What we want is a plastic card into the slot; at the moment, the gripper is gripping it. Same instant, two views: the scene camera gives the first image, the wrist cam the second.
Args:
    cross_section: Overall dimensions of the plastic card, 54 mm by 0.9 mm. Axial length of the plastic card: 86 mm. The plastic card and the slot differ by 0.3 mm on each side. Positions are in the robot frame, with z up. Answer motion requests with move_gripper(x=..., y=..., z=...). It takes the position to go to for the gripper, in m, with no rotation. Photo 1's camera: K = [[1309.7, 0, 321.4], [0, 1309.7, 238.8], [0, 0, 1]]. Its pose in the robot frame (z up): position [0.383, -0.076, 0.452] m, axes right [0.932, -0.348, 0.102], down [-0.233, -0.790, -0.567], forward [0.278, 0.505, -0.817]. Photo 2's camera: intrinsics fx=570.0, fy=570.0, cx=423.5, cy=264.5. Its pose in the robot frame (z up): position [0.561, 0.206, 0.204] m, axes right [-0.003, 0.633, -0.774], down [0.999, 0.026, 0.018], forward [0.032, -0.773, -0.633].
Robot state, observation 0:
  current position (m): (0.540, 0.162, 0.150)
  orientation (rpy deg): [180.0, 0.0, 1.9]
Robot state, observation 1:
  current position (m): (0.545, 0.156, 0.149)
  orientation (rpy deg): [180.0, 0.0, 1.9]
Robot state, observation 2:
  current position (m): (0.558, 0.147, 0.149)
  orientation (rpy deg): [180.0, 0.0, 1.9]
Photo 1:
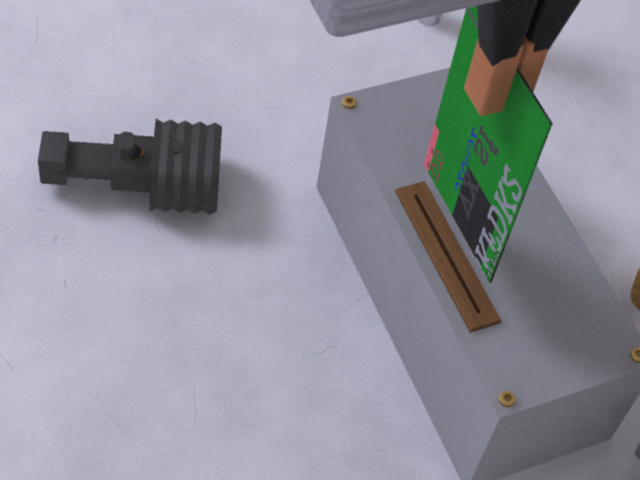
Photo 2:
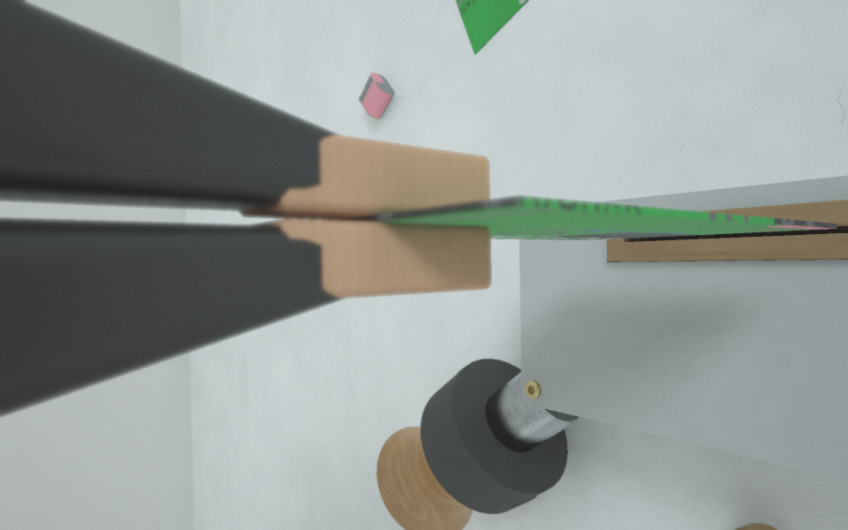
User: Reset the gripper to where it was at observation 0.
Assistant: move_gripper(x=0.540, y=0.162, z=0.150)
